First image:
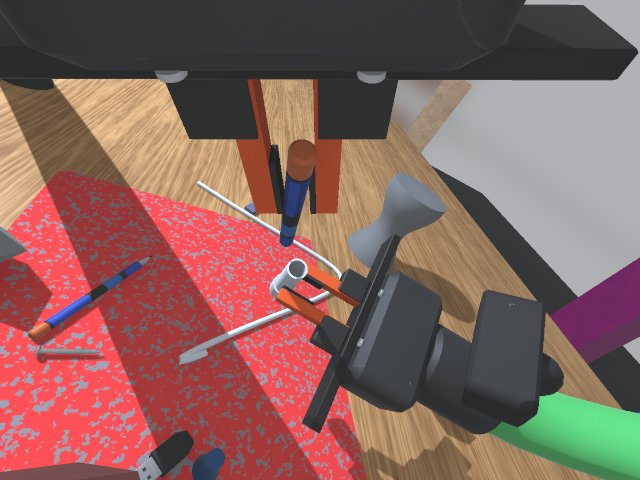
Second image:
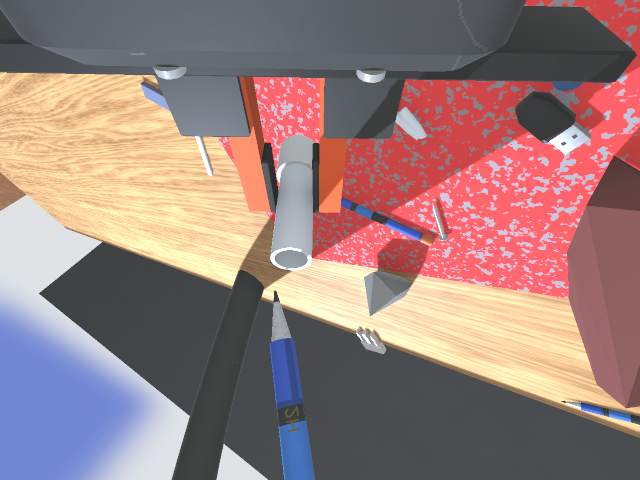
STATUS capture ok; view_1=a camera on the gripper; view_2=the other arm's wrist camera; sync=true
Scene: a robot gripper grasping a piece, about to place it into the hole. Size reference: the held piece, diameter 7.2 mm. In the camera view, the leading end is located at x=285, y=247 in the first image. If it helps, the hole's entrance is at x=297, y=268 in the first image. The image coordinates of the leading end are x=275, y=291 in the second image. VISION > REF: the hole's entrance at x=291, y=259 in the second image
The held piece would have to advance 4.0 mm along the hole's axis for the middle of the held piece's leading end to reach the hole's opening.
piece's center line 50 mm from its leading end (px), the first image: x=290, y=221
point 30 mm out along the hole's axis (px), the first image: x=311, y=251
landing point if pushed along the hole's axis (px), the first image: x=283, y=249
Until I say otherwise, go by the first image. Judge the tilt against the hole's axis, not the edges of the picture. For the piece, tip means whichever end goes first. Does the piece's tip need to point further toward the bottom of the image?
Yes
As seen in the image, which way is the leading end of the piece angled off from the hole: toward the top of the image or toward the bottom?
top
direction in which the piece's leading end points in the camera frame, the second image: [-0.20, -0.82, 0.53]
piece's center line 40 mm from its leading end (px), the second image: x=293, y=434
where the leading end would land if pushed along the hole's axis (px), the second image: x=276, y=280
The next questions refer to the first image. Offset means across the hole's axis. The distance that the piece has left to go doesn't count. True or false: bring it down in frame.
True
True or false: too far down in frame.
False
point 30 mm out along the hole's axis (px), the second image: x=283, y=363
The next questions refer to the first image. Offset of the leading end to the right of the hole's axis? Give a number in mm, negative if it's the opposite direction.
-8.6
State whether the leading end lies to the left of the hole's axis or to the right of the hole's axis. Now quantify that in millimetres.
left, 8.6 mm
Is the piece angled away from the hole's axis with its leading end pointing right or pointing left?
right
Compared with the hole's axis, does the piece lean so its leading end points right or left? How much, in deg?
right, 9 deg
